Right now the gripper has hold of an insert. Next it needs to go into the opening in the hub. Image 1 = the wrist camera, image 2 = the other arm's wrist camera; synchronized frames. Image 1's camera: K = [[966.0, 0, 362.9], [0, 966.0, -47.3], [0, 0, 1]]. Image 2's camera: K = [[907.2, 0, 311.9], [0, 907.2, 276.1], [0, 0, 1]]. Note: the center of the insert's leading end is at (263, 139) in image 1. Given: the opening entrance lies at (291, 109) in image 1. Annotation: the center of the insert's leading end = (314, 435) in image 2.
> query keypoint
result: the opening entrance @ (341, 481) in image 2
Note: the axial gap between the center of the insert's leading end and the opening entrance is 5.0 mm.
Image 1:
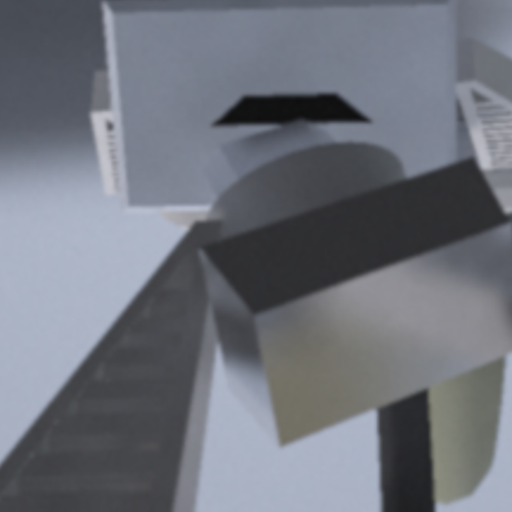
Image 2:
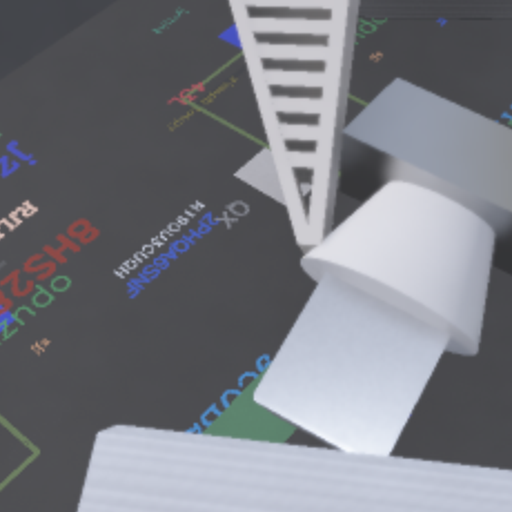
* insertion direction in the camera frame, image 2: [-0.15, 0.90, -0.42]
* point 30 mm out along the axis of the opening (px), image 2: (368, 280)
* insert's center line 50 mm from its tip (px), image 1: (394, 327)
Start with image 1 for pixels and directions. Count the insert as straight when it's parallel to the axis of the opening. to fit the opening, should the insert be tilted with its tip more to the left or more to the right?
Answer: right
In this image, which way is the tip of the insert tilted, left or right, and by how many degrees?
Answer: Left, 21 degrees
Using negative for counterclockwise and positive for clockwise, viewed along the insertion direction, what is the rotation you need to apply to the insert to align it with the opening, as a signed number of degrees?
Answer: +7°
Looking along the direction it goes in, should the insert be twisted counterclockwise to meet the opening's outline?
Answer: No.
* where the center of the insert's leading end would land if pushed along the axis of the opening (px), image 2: (309, 472)
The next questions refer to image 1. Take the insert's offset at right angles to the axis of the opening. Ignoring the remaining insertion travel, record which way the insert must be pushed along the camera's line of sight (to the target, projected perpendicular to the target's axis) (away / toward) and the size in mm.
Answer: Toward, 4 mm
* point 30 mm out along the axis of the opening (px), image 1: (277, 200)
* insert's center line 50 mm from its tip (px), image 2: (474, 150)
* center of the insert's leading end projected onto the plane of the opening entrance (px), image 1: (265, 126)
